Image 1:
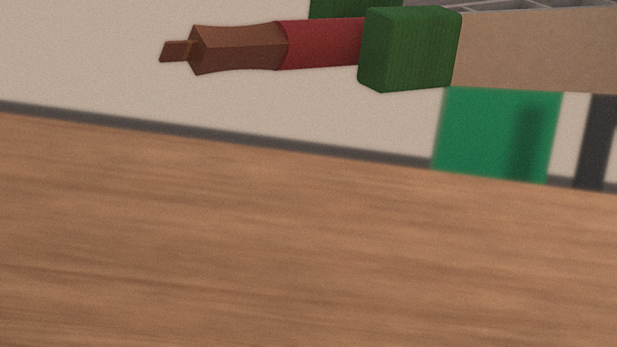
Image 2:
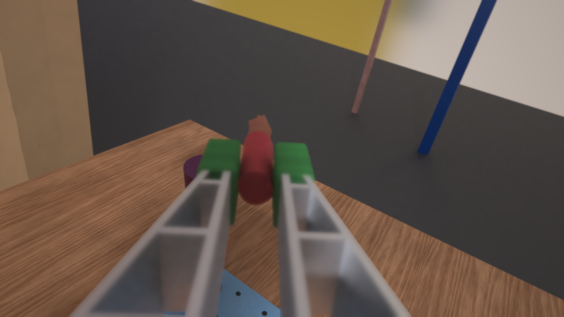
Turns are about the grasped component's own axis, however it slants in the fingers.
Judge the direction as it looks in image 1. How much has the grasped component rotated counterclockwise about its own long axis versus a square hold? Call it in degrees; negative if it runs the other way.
-27
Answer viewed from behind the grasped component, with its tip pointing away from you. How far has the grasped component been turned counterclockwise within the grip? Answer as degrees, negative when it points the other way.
27
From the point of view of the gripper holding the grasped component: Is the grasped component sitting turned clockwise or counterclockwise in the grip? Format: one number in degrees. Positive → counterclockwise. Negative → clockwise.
27
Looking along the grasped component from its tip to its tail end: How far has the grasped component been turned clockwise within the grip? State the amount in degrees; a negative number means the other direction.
27
